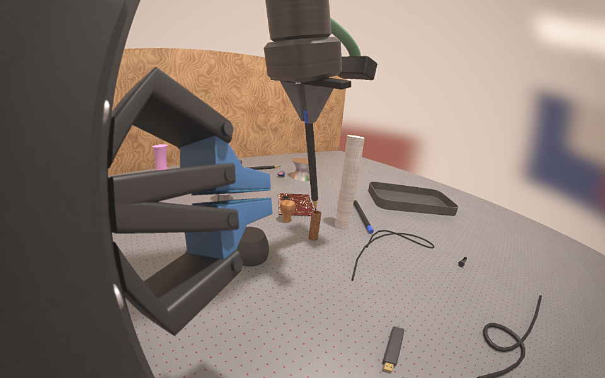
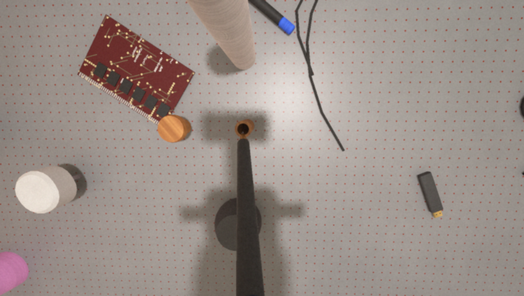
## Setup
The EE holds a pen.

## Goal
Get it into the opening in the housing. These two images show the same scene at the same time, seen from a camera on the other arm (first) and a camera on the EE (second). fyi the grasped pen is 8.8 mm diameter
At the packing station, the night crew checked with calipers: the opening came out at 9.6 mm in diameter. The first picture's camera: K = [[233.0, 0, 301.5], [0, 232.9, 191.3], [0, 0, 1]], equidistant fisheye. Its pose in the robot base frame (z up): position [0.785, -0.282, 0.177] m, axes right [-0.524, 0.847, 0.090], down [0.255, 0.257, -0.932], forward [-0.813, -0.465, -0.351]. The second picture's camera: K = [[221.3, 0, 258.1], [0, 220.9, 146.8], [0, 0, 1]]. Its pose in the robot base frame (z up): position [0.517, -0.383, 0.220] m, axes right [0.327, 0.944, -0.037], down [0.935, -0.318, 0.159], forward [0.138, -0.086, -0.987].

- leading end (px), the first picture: [315, 210]
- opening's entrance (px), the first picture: [316, 212]
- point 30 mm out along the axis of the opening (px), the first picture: [319, 191]
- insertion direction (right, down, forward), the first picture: [-0.09, 0.93, 0.35]
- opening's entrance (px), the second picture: [243, 129]
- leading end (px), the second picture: [242, 132]
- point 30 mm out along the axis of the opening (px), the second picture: [238, 132]
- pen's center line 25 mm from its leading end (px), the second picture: [243, 146]
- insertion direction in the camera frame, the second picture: [0.04, -0.16, 0.99]
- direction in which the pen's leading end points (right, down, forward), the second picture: [-0.08, -0.47, 0.88]
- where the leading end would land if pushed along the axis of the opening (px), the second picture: [243, 131]
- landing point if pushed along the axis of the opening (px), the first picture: [315, 212]

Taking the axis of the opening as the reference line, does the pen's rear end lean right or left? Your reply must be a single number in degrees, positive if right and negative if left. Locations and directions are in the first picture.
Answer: -8

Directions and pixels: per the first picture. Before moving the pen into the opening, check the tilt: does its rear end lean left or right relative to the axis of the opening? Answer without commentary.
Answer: left

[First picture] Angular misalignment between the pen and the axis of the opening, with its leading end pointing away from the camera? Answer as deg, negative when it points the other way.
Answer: 18

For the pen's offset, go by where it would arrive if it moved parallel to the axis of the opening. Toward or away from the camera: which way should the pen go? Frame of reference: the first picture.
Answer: Away from the camera

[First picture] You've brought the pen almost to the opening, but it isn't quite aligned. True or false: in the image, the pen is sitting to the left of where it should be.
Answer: True

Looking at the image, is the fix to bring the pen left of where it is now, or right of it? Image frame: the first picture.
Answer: The fix is to bring it right.
